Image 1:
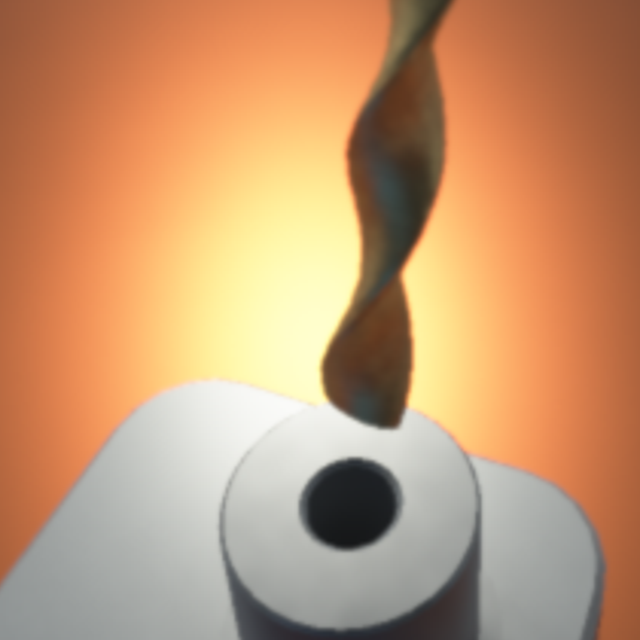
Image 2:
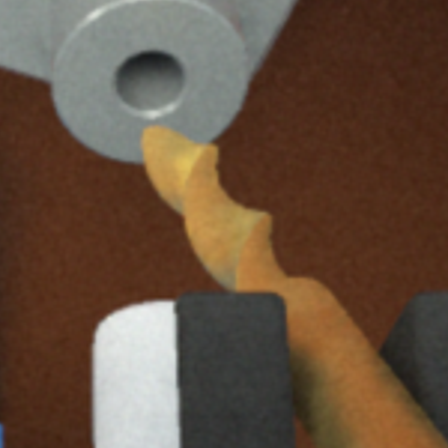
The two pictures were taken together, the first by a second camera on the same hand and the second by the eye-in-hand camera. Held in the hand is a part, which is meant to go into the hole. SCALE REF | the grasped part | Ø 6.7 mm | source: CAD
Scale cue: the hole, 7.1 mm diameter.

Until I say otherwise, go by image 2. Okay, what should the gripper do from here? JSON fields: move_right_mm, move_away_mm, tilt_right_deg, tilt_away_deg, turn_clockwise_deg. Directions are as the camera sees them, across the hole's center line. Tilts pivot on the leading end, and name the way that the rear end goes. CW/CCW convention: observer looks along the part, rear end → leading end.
{"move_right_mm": -1.3, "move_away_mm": -0.2, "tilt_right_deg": -10, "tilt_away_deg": 13, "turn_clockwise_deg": 0}
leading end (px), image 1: (361, 407)
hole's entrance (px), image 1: (351, 502)
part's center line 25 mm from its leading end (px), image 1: (405, 82)
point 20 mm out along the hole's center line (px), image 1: (335, 322)
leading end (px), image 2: (171, 146)
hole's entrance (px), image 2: (150, 84)
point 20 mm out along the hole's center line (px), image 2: (163, 199)
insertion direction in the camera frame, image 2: [0.03, -0.67, 0.74]
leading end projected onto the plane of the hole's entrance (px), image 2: (163, 84)
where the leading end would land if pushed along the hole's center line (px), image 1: (368, 502)
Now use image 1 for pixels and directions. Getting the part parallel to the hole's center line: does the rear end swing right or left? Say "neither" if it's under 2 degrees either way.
left
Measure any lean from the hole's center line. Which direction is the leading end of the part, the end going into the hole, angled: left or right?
left
